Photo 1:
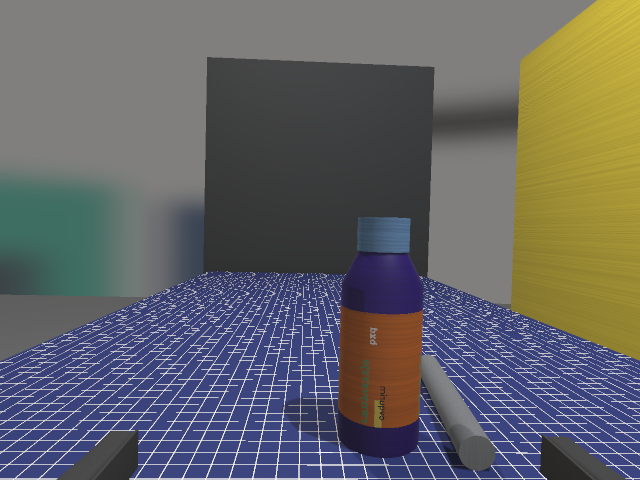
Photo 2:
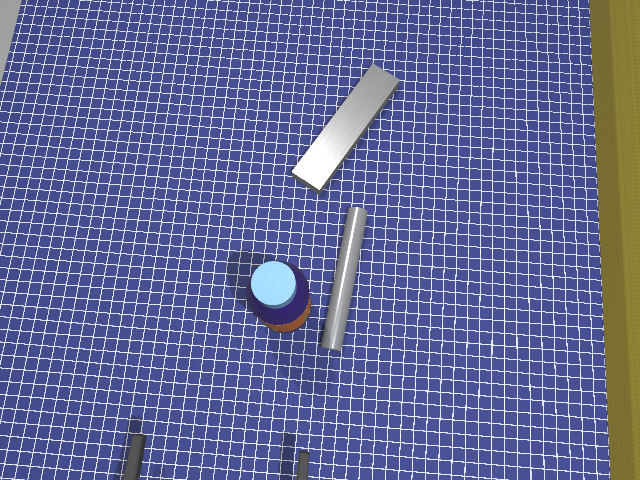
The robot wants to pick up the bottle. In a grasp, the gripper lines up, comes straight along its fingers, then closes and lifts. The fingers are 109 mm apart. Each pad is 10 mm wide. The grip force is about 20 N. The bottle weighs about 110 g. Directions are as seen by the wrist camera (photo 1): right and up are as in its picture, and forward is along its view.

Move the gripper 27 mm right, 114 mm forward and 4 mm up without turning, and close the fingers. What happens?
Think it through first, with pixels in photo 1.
Open fingertips: (282, 332) and (474, 335)
Their height above the table: 54 mm
Way in: clear.
The fingers overlap it by 30 mm from their tips.
Width at the pads: 43 mm
Once gripped, the pads press on it head-on.
Weight: about 110 g
Center of mass: (380, 340)
The pads can hold that.
Answer: It's held firmly, and lifts cleanly.

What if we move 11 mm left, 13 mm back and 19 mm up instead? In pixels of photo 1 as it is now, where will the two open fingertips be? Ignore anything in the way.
(67, 395) and (527, 402)

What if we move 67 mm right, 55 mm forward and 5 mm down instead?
(366, 387) and (627, 391)

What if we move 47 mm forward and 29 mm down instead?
(195, 457) and (472, 460)

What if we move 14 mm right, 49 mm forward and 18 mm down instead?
(232, 427) and (506, 431)
